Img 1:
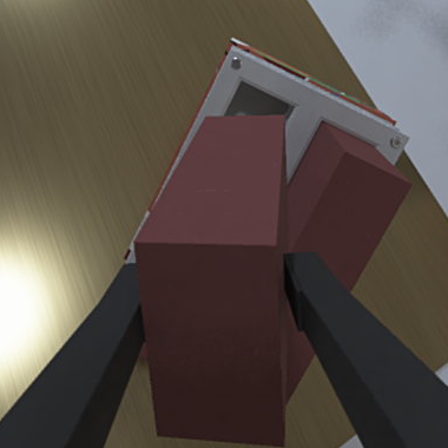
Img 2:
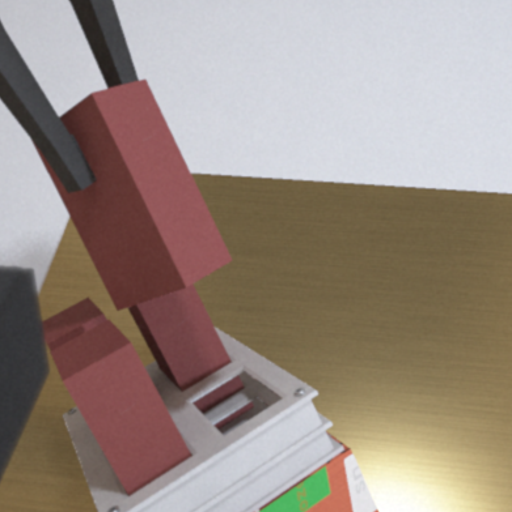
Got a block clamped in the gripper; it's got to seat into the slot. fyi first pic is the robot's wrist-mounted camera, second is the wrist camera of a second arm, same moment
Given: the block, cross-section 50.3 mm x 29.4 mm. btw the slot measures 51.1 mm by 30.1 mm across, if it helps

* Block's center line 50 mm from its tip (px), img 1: [231, 255]
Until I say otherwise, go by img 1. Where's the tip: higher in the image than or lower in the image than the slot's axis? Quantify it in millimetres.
Lower, 0.5 mm
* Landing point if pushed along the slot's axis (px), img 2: [231, 399]
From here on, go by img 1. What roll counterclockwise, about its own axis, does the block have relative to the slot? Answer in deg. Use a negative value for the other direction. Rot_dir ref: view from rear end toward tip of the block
29.1
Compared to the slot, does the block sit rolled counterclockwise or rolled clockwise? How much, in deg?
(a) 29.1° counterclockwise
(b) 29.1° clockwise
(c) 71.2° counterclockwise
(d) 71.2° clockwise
a
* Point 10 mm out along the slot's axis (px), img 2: [224, 380]
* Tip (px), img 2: [173, 286]
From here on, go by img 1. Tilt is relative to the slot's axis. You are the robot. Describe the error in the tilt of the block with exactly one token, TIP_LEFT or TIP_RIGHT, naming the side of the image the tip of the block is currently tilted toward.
TIP_RIGHT
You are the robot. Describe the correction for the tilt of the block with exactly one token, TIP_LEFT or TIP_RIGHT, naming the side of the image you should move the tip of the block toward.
TIP_LEFT
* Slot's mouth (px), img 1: [245, 138]
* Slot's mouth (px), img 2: [233, 398]
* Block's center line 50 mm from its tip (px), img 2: [122, 182]
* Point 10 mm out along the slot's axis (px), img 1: [245, 143]
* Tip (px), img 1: [248, 178]
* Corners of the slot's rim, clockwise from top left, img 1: [241, 80], [295, 107], [249, 195], [196, 169]
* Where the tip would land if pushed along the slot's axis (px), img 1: [247, 139]
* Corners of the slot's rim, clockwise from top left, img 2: [189, 399], [242, 367], [282, 396], [223, 434]
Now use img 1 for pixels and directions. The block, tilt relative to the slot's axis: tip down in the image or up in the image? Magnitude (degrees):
Up, 6.7°
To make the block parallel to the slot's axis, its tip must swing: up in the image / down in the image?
Down
